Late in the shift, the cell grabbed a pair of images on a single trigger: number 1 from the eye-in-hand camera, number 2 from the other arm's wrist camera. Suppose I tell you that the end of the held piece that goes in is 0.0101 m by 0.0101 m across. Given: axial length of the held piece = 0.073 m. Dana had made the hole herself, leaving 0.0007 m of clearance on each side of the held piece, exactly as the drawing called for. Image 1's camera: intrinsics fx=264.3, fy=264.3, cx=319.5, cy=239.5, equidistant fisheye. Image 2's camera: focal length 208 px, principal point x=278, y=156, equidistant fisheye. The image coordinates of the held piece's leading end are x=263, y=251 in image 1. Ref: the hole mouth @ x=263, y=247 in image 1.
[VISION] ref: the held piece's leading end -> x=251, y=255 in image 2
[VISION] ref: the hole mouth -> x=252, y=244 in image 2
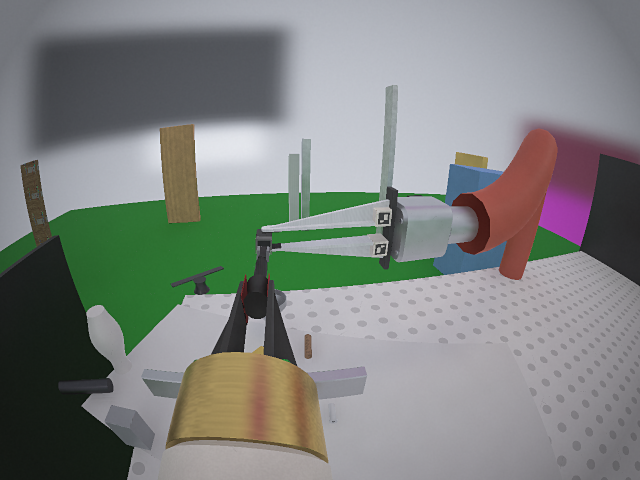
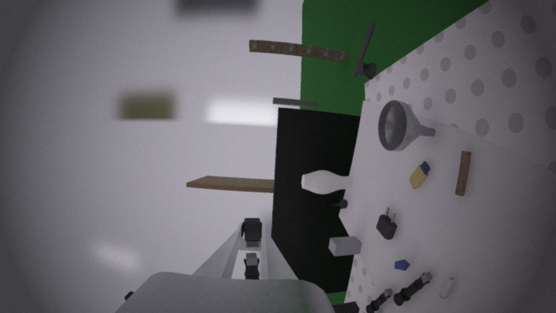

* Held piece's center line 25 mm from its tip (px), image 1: x=261, y=266
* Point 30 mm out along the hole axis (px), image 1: x=262, y=263
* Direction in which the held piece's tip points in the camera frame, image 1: [-0.13, -0.41, 0.90]
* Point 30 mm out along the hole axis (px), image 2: x=253, y=271
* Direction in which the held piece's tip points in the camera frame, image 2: [0.02, -1.00, -0.05]
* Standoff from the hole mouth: 12 mm
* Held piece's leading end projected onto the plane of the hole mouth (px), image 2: x=251, y=244
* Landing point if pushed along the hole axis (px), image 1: x=263, y=245
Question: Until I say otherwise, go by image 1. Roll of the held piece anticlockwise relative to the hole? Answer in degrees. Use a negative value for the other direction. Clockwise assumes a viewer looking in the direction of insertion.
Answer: -2
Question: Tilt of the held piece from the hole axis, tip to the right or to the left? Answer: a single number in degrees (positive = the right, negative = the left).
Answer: 2
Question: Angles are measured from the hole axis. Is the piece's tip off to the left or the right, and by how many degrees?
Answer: The right, 2°
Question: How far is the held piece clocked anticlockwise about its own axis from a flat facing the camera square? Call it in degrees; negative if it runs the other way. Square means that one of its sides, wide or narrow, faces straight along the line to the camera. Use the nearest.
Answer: 5
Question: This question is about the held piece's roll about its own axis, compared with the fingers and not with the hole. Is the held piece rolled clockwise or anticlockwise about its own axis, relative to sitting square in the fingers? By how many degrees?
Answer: 7° clockwise
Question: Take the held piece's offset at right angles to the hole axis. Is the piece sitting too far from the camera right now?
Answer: No
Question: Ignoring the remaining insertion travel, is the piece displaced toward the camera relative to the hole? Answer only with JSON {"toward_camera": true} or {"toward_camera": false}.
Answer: {"toward_camera": true}
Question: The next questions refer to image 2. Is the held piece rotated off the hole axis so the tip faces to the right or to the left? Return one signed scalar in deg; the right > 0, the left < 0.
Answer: 0
